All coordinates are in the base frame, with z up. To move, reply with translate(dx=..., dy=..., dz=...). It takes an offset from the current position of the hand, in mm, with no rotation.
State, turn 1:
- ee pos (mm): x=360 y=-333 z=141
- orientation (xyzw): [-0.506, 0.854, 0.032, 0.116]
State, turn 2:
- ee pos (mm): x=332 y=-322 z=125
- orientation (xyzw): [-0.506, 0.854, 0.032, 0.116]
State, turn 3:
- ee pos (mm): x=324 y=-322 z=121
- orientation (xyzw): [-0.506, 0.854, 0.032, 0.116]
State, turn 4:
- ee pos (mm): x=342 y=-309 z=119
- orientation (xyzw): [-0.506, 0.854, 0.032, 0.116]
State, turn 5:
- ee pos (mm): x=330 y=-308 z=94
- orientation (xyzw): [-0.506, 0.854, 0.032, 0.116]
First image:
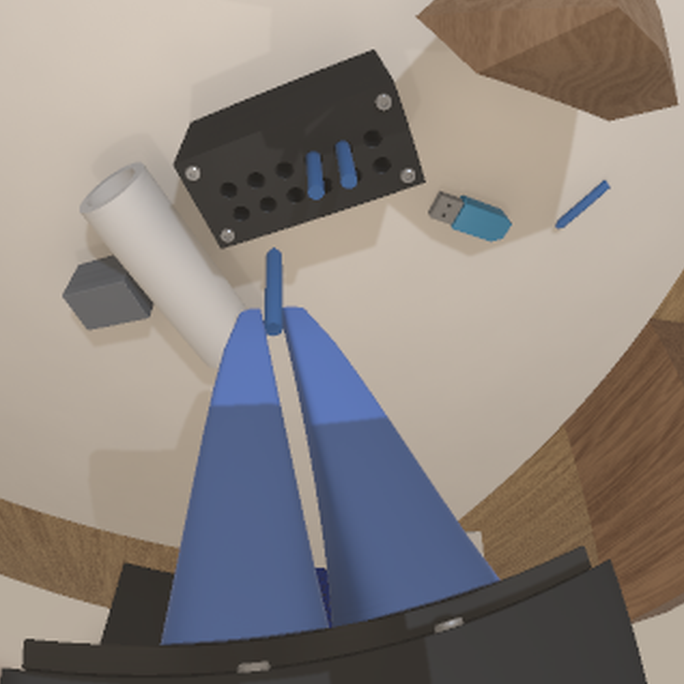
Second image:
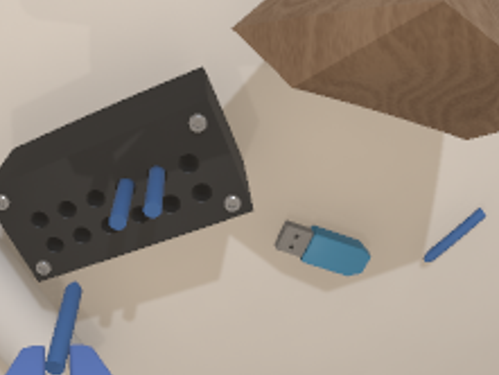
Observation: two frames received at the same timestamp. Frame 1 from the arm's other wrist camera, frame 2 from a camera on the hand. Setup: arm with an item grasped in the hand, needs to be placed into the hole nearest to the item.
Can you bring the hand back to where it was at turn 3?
translate(dx=-6, dy=-14, dz=27)
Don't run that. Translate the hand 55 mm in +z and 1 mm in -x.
translate(dx=-1, dy=0, dz=55)
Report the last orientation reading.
[-0.506, 0.854, 0.032, 0.116]
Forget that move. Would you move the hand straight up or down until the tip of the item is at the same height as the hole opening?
translate(dx=0, dy=0, dz=-28)
